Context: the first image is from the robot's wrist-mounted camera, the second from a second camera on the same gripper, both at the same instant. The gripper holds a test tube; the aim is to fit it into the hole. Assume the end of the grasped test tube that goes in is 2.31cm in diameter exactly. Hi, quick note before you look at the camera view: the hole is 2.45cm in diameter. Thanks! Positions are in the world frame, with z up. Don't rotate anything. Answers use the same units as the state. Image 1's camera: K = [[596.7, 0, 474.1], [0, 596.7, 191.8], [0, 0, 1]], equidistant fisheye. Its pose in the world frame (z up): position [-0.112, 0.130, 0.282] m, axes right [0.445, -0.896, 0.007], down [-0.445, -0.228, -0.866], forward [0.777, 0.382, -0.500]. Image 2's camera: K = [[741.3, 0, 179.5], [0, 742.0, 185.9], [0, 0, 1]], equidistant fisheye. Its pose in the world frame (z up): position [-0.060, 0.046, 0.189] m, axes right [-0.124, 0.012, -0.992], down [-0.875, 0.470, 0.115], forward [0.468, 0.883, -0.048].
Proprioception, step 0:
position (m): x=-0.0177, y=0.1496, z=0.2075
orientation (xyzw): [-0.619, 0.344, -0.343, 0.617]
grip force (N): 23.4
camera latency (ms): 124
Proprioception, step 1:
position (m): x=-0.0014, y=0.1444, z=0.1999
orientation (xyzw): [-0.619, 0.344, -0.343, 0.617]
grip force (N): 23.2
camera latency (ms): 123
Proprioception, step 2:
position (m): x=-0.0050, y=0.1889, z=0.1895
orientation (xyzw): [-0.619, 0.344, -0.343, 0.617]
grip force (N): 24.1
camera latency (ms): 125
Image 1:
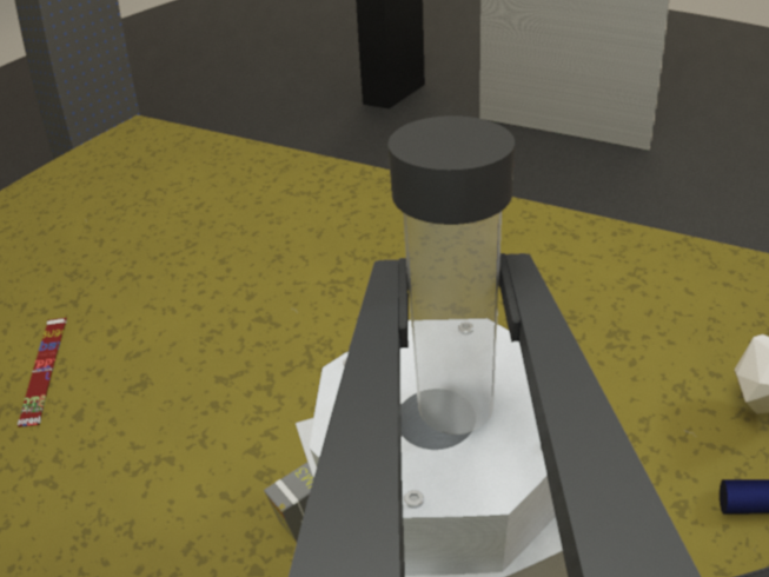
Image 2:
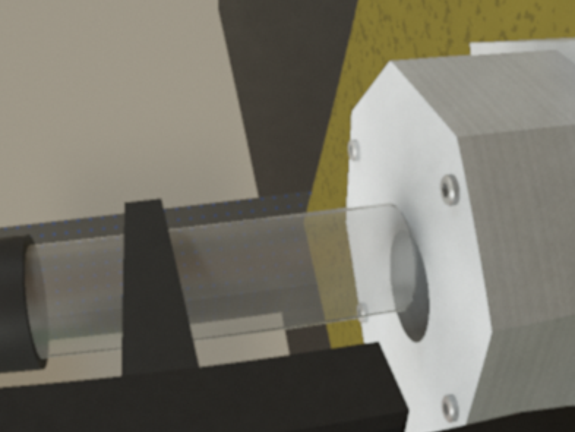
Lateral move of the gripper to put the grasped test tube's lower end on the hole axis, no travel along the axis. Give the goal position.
x=-0.0106, y=0.1930, z=0.1895
